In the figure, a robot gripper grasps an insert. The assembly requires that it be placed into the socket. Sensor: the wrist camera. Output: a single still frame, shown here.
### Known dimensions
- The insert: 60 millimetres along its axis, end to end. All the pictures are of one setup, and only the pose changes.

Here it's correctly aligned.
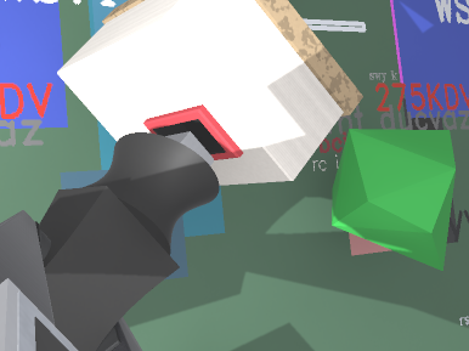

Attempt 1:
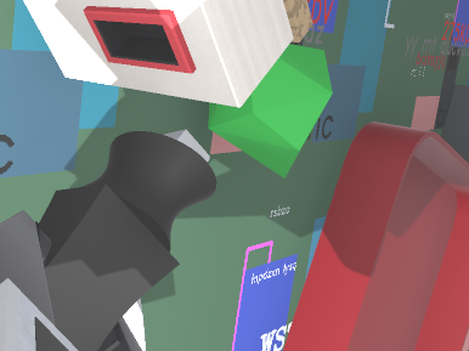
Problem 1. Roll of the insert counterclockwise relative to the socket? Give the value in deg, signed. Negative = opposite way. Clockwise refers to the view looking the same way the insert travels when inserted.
25
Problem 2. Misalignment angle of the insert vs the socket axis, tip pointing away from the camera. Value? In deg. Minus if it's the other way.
0
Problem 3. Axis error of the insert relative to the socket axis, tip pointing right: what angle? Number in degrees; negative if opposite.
0
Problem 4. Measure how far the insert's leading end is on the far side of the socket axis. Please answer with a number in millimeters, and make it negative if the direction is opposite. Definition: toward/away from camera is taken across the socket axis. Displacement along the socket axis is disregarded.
21.1
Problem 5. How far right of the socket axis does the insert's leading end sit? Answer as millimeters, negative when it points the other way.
20.1
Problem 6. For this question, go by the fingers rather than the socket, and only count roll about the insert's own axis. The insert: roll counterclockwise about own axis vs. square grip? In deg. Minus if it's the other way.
0
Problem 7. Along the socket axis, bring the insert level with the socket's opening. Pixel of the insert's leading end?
(176, 146)

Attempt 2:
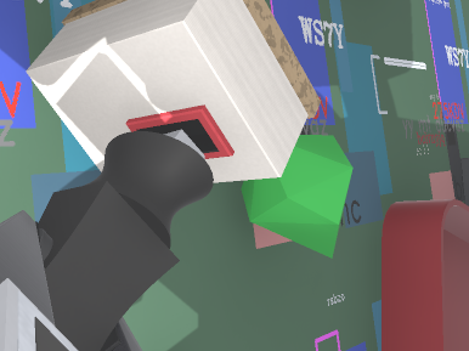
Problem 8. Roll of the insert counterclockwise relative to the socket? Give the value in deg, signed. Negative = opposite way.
12
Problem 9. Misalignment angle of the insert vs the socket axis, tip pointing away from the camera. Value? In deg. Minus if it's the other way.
-6
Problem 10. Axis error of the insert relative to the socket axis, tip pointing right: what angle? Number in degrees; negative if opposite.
6
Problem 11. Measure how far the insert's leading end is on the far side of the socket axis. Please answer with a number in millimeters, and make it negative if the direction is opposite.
0.1
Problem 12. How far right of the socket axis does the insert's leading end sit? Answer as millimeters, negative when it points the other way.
0.0
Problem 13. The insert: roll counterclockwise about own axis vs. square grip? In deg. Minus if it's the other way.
0
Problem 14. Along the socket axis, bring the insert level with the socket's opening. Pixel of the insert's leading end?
(175, 140)

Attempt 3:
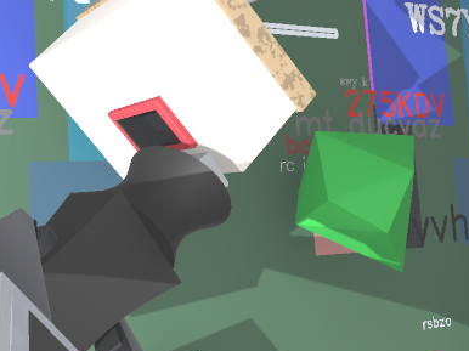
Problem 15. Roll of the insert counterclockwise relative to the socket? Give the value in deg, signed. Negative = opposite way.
0
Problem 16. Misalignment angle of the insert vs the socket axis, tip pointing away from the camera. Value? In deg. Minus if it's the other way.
2
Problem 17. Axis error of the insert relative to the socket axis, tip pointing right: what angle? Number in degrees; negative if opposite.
6
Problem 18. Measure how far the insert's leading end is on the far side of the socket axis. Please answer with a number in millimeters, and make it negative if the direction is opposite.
-2.8
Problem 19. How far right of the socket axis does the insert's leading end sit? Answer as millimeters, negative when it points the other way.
13.6
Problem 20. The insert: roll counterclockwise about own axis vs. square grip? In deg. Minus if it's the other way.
0
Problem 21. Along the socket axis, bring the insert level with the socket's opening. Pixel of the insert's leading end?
(198, 167)

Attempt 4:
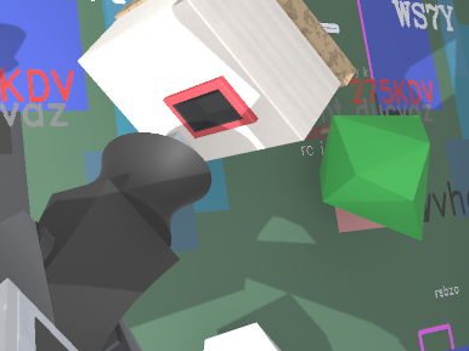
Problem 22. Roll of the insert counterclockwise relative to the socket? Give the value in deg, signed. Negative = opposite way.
0
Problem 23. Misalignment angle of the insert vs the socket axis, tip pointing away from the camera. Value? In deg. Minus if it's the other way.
3
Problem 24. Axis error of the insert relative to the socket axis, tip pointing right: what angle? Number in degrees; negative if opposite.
-1
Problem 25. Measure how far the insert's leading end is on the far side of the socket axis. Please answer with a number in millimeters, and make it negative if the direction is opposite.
-5.2
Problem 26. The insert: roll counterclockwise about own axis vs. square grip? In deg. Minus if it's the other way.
0
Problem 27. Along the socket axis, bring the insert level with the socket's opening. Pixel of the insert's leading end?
(209, 97)

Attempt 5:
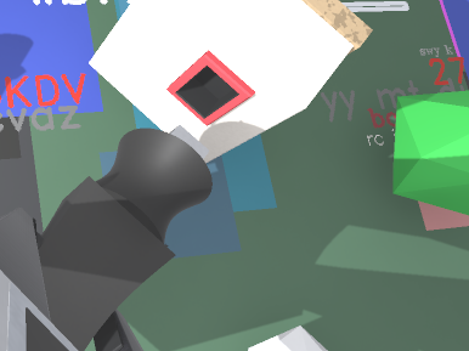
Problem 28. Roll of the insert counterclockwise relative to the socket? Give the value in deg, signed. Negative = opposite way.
1
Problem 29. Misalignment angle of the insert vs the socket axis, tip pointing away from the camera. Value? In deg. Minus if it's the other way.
0
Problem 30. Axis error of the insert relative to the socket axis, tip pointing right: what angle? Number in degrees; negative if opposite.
0
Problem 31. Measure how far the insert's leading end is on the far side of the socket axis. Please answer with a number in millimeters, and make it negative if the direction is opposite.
-2.7
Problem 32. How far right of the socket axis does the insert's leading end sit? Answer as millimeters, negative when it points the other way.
3.4
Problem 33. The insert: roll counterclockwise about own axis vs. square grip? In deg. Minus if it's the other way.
15
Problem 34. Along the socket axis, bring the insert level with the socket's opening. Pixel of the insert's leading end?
(221, 97)

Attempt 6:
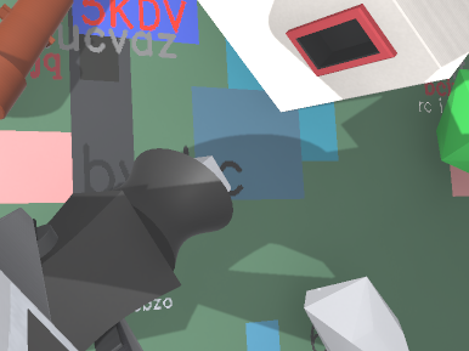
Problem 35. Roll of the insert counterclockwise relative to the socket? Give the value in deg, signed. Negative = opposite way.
0
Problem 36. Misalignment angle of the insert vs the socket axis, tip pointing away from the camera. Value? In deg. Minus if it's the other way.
3
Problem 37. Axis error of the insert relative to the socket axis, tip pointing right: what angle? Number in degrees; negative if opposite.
7
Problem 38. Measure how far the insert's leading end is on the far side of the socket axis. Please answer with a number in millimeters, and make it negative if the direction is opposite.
9.0
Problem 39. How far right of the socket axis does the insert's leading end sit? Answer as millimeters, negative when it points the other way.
-3.4
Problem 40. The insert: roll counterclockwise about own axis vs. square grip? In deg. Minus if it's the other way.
0
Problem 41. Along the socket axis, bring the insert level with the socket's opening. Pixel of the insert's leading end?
(304, 57)

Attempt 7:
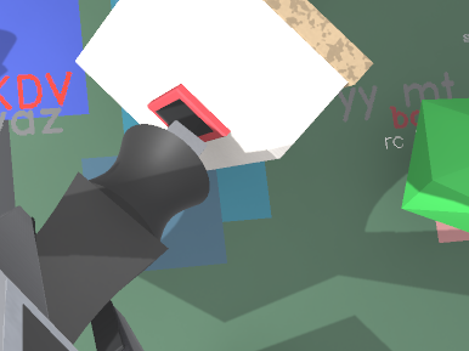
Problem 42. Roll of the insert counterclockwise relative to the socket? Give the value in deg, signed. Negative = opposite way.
13
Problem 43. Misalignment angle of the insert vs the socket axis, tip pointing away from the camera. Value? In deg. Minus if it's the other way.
9
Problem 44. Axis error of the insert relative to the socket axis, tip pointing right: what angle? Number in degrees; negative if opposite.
-1
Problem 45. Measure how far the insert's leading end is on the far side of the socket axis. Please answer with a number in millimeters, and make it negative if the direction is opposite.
2.0
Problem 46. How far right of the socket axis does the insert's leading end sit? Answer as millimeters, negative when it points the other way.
3.5
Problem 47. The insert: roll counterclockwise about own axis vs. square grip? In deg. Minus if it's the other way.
24
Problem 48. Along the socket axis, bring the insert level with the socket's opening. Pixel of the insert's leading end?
(193, 134)
